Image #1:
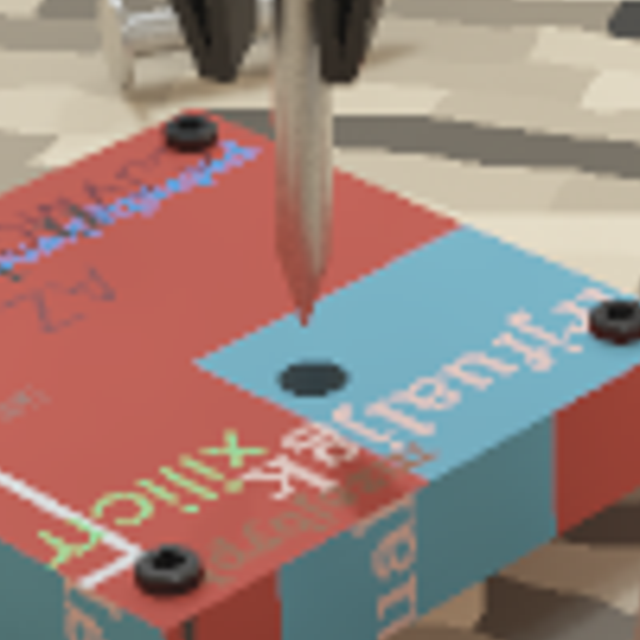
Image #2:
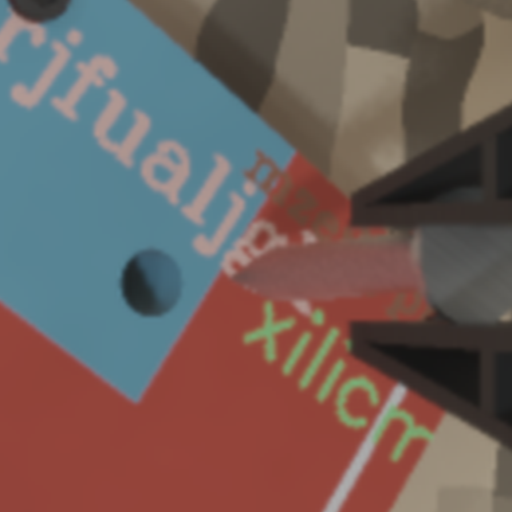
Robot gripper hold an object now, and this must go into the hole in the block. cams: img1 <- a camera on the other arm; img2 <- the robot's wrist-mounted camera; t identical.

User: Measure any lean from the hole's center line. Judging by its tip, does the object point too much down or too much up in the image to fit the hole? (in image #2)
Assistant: down

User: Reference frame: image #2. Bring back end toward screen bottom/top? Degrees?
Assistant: Toward screen bottom, 2°

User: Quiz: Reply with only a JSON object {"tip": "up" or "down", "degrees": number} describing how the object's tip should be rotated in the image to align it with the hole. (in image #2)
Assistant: {"tip": "up", "degrees": 2}

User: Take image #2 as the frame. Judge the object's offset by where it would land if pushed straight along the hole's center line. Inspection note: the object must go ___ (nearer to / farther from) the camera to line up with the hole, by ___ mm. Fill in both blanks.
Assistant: Nearer to, 4.2 mm
